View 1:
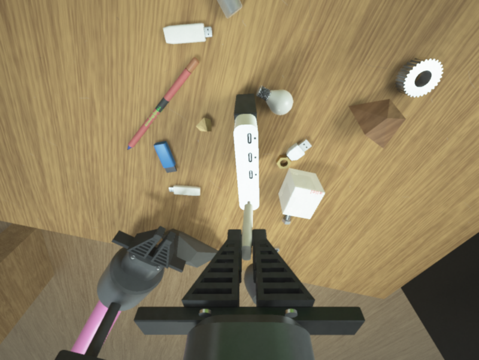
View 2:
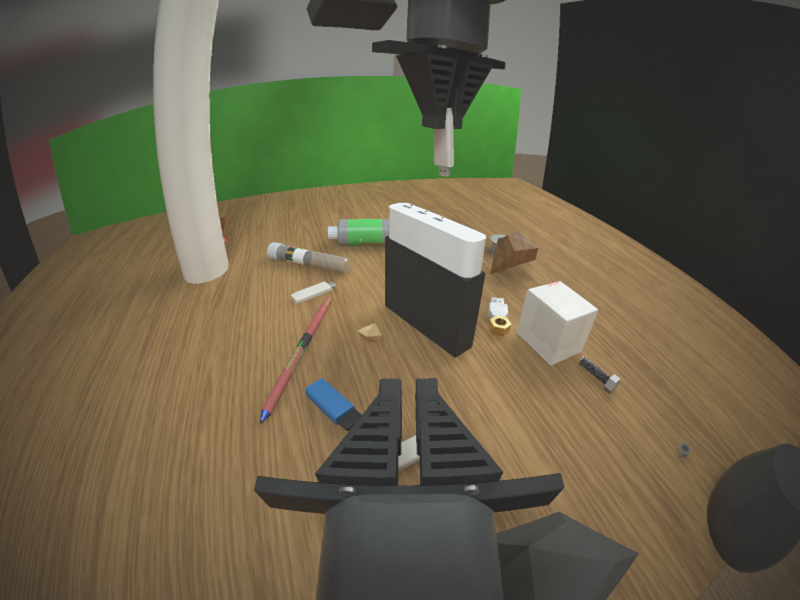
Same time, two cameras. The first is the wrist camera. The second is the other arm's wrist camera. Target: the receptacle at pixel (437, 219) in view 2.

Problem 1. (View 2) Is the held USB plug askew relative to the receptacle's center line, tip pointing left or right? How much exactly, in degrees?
Right, 5°
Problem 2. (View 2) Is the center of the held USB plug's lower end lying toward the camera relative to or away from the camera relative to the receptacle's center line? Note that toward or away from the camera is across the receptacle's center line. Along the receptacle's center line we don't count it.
Toward
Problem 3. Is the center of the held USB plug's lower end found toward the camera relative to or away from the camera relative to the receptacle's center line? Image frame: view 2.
Toward
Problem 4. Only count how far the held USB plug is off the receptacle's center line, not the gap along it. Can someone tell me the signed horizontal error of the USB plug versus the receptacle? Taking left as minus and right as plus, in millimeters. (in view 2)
+2.2 mm
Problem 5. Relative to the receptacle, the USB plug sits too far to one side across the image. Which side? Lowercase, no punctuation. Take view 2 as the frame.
right
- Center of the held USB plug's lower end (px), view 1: (248, 205)
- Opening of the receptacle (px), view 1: (250, 174)
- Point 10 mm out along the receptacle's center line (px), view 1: (251, 181)
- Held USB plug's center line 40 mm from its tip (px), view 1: (246, 247)
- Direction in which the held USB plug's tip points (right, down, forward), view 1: [0.06, -0.52, 0.85]
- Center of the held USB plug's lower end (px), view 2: (444, 175)
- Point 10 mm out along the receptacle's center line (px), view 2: (438, 205)
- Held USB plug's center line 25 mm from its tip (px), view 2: (443, 137)
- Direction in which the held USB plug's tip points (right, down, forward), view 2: [0.06, 0.84, 0.54]
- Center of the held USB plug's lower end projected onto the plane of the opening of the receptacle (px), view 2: (440, 222)
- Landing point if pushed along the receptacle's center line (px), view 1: (248, 180)
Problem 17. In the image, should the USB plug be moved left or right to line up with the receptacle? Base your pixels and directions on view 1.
Right
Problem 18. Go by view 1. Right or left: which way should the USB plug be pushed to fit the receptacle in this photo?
It should be pushed to the right.
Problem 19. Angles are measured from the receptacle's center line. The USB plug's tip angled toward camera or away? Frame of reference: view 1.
away
